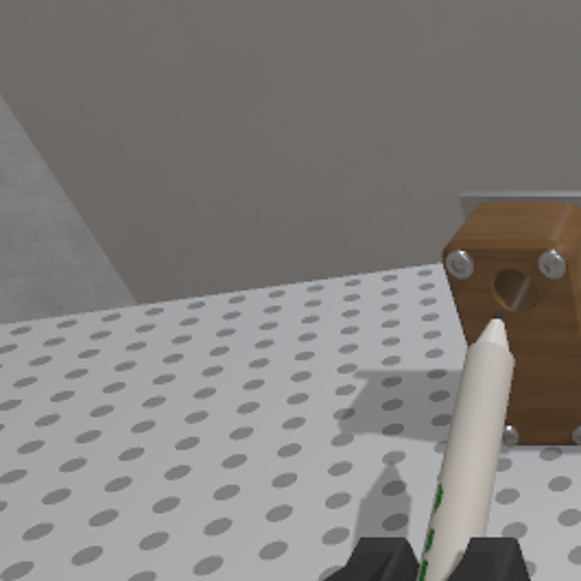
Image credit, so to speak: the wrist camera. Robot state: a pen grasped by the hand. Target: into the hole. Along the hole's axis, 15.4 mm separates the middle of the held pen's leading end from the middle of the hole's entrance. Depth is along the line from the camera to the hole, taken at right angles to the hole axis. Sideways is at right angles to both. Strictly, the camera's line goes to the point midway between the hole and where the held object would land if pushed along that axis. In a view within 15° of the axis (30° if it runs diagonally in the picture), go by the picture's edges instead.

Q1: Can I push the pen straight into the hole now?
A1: Not yet. Tilt the pen's back end 11° to the left and 11° nearer to the camera, pivoting on its leading end. Shift the pen 0.9 mm to the right and 1.3 mm further from the camera. Then slide it straight in.
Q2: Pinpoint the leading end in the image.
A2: (499, 312)
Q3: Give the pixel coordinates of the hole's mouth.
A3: (514, 291)
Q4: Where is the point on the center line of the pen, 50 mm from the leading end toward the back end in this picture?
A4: (467, 479)
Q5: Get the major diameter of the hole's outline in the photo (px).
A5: 46 px
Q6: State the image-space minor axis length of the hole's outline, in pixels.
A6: 37 px
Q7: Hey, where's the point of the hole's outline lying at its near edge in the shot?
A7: (523, 274)
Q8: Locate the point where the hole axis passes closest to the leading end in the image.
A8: (500, 318)
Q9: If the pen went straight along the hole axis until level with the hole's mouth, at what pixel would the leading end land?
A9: (513, 285)
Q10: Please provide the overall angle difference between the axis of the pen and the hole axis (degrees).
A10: 16°
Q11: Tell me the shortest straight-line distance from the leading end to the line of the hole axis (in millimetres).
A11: 1.6 mm
